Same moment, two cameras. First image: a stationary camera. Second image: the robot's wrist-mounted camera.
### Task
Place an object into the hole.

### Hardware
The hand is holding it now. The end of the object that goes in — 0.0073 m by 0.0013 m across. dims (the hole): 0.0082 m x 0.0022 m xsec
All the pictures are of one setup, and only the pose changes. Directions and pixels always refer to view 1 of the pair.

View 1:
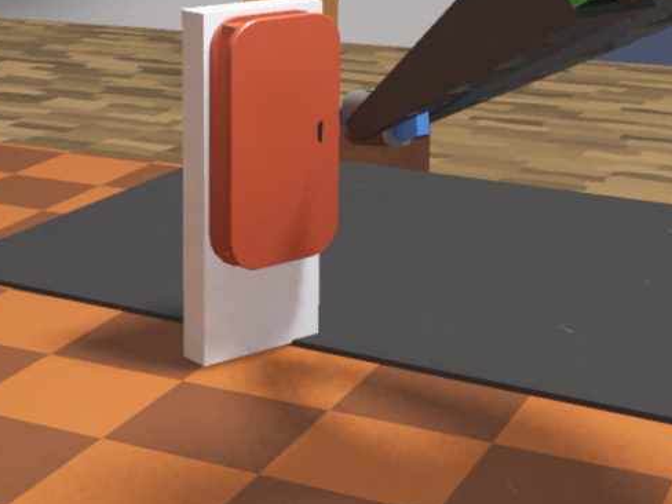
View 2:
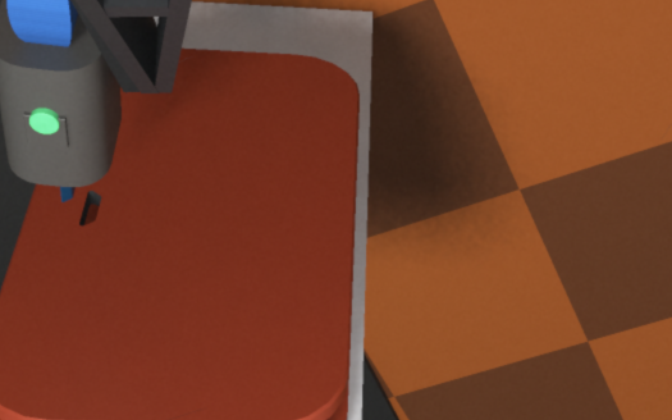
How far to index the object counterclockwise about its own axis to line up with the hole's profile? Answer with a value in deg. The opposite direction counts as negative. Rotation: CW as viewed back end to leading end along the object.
0.4
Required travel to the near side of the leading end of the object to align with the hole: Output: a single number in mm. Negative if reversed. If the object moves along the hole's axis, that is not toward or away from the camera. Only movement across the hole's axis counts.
-1.6
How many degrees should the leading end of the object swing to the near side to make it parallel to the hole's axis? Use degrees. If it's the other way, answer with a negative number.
6.9
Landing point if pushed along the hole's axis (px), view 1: (321, 112)

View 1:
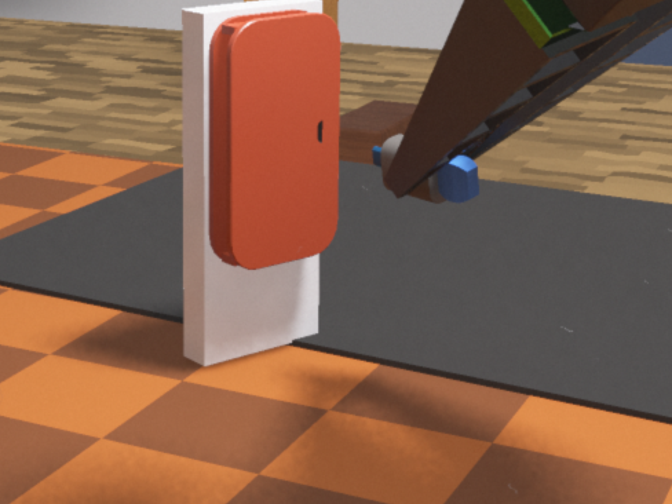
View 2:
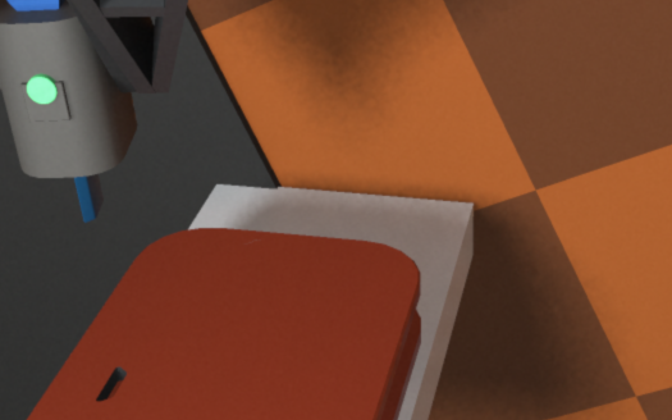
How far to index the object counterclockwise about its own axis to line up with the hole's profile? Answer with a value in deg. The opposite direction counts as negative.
-10.2
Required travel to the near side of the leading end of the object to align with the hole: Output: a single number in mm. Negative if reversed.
0.9
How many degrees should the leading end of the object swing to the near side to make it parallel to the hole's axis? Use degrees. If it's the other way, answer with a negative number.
-3.1
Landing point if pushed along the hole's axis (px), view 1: (319, 141)

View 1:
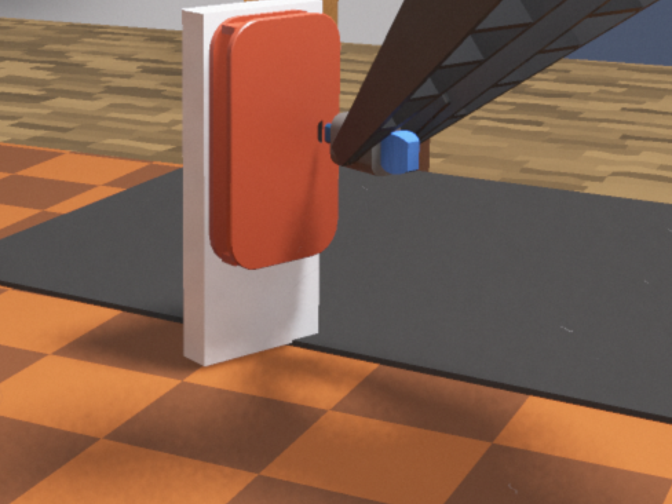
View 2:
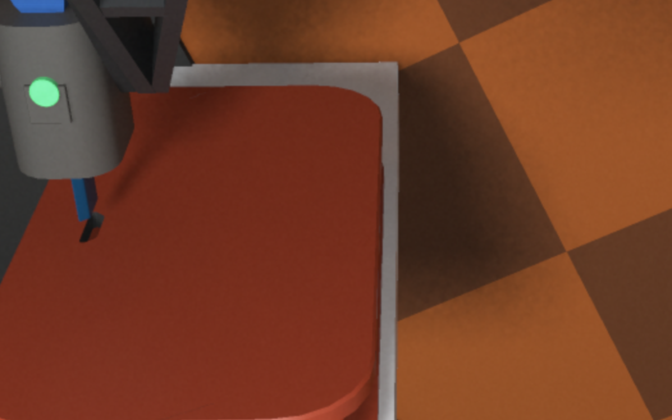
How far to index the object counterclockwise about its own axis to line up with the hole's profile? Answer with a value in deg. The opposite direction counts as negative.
0.0
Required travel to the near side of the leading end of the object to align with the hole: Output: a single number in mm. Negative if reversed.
0.0
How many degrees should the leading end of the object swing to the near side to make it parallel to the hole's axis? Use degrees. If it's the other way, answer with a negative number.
0.0
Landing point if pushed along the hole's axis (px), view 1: (320, 131)
